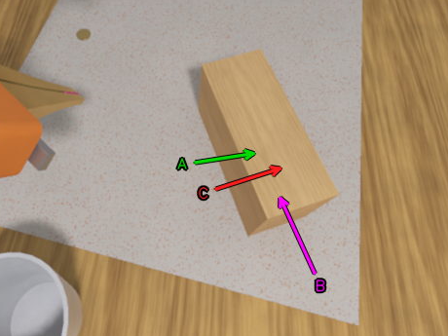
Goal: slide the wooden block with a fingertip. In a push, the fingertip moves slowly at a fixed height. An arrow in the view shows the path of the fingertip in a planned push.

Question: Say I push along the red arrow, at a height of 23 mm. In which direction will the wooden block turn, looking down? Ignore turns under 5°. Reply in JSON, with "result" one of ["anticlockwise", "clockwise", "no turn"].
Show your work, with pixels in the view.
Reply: The push goes from [216, 188] to [279, 168].
In the view, it goes mostly right.
The center of mass is at [254, 143]. Projected to the push's height, it's at [250, 151].
The push's line passes below the center of mass.
Pushing right, below the center of mass, turns it counterclockwise.
Answer: {"result": "anticlockwise"}
